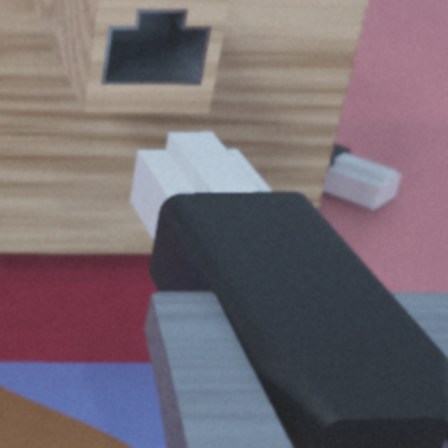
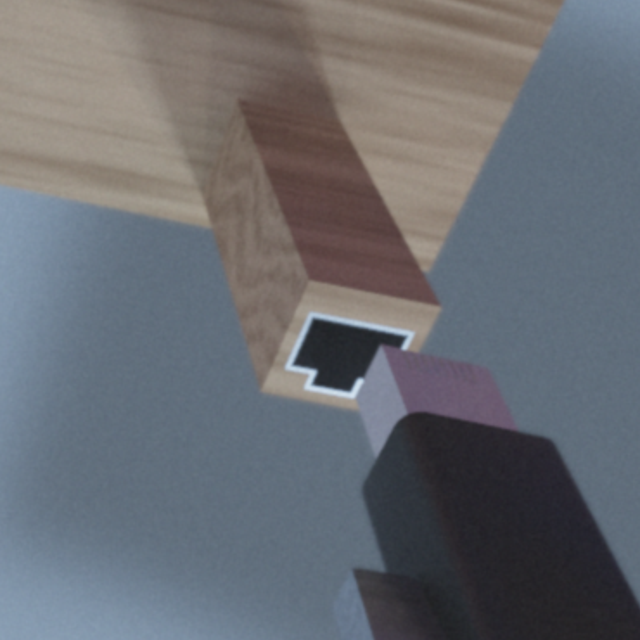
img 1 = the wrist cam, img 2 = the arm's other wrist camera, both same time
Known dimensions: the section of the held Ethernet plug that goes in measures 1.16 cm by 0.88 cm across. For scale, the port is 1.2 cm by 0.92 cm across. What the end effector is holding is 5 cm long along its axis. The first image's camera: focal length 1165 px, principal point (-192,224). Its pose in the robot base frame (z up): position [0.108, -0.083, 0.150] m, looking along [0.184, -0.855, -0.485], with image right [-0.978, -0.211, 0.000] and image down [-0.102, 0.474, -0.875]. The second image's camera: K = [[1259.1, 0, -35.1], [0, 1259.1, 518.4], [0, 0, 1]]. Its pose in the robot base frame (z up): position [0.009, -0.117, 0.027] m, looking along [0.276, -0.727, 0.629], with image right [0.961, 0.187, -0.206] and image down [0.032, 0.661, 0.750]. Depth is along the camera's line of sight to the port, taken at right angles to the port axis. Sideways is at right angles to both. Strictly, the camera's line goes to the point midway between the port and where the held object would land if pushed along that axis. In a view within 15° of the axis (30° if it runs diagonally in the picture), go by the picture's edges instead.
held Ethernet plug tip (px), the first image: (182,174)
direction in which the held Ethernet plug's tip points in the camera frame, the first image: [-0.03, -0.48, 0.88]
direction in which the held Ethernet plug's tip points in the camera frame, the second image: [0.05, -0.64, 0.77]
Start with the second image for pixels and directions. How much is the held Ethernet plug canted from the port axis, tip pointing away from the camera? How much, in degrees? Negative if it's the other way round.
1.3
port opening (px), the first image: (155,55)
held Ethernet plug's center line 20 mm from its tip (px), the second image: (469,501)
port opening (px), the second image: (349,350)
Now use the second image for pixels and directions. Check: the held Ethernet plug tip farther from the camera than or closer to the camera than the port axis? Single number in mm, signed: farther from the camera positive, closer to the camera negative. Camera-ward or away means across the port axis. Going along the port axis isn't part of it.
-5.7
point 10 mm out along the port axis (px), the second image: (368,398)
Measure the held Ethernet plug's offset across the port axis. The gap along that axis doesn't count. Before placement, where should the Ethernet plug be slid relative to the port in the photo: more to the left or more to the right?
It should be slid more to the left.
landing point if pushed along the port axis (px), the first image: (144,112)
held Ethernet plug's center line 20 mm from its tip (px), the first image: (243,260)
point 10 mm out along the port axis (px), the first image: (176,85)
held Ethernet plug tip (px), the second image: (420,381)
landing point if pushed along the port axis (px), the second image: (378,293)
